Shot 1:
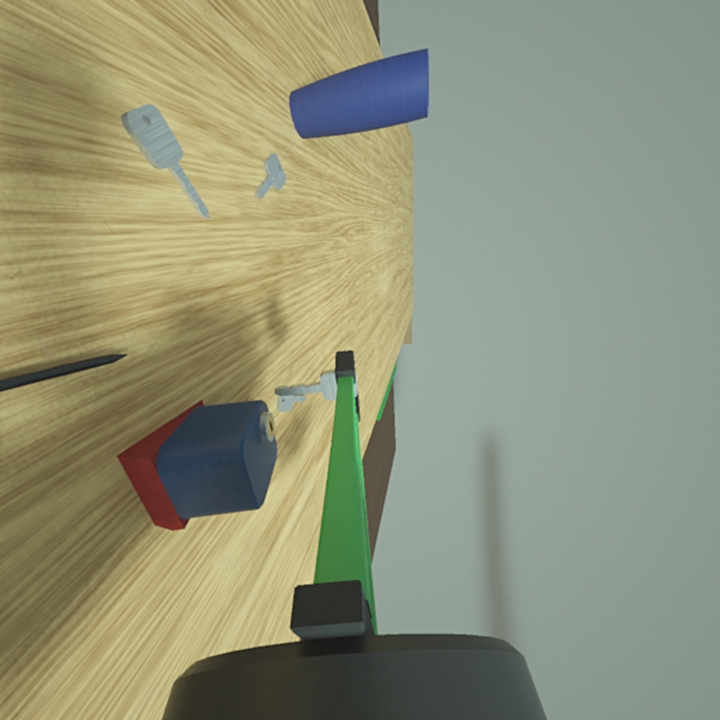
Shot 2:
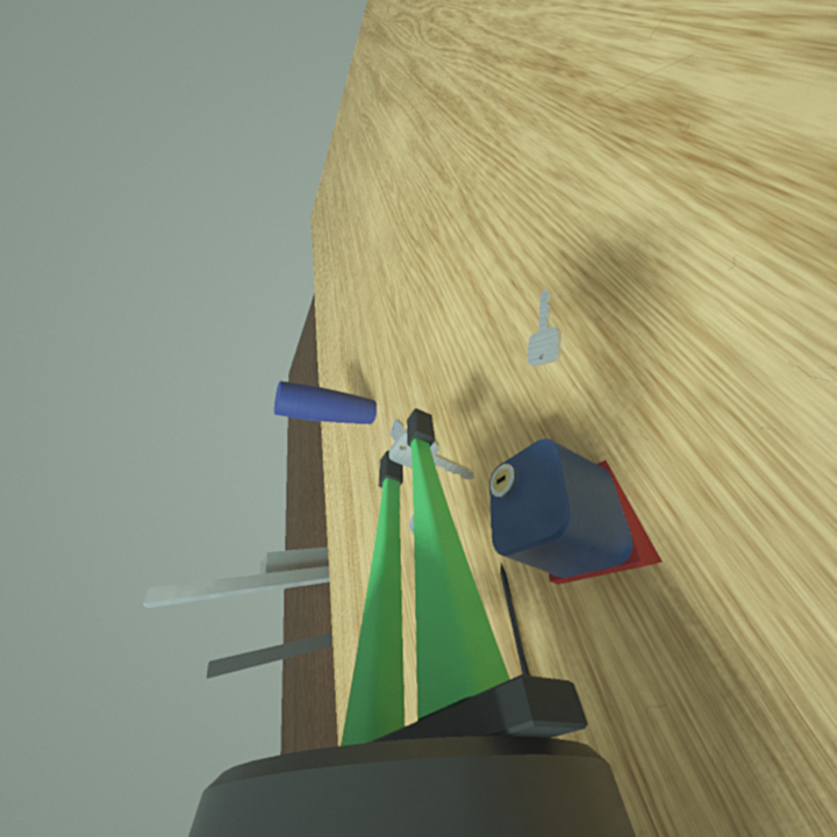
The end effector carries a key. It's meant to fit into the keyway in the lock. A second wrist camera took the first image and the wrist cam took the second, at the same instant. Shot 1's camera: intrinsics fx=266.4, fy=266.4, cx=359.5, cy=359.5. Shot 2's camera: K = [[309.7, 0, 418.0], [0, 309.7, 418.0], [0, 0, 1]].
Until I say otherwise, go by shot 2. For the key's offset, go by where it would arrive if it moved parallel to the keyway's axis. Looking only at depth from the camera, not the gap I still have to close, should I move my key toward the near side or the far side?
Toward the near side.
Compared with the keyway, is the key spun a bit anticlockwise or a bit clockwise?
anticlockwise
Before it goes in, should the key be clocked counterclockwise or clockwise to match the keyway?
clockwise
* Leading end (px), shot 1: [274, 391]
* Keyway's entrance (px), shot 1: [271, 426]
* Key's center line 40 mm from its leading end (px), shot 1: [342, 384]
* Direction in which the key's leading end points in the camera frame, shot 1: [-0.99, 0.10, -0.05]
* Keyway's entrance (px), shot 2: [501, 479]
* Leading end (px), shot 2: [472, 476]
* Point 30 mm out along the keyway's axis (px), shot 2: [451, 456]
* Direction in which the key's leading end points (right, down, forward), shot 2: [0.86, 0.42, 0.30]
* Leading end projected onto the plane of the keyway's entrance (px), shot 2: [478, 479]
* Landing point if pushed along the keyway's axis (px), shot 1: [268, 392]
